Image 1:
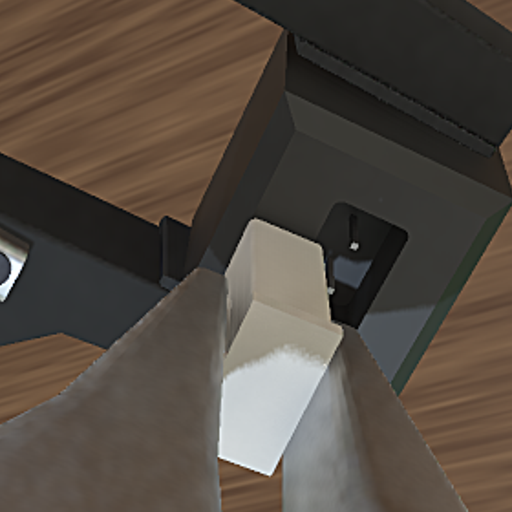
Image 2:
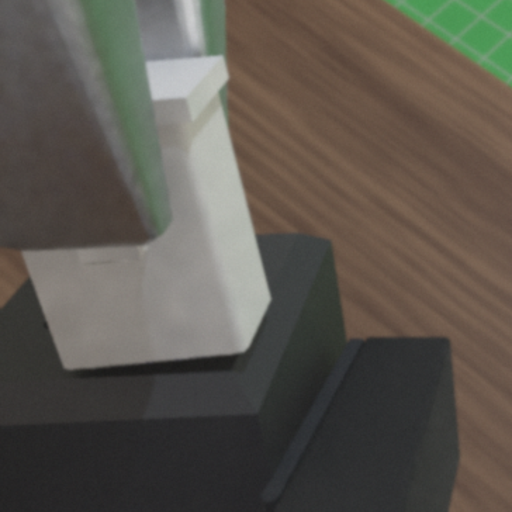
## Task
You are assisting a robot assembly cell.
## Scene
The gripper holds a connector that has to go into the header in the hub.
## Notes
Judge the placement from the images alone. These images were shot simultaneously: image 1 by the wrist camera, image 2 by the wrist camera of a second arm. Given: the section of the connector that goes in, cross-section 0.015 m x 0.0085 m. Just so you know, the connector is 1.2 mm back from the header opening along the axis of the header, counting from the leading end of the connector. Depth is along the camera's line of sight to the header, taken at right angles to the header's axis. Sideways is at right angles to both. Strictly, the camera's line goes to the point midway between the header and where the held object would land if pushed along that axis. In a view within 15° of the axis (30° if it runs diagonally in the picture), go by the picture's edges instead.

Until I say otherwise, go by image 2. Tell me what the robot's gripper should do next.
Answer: Swing the connector's tail end 2 degrees right and 2 degrees closer to the camera, pivoting on its tip. Shift the connector 1 mm left and 9 mm farther from the camera. Then push it straight in.

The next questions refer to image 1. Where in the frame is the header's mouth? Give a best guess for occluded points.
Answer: (342, 274)

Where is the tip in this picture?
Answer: (260, 290)

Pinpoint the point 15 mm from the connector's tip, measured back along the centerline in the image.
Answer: (261, 351)

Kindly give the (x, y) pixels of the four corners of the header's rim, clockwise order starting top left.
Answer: (336, 198), (411, 232), (347, 346), (275, 315)

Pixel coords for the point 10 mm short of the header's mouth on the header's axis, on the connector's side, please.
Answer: (344, 317)

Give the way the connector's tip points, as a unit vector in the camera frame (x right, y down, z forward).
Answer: [-0.09, -0.47, 0.88]

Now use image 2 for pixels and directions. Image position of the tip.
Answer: (172, 333)

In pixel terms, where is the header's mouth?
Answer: (148, 297)

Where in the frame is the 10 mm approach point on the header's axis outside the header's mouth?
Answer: (124, 204)

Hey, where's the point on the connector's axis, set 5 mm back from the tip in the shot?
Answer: (157, 284)

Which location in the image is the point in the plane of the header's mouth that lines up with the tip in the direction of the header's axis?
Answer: (175, 344)

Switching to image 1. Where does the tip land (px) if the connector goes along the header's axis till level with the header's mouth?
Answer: (260, 285)
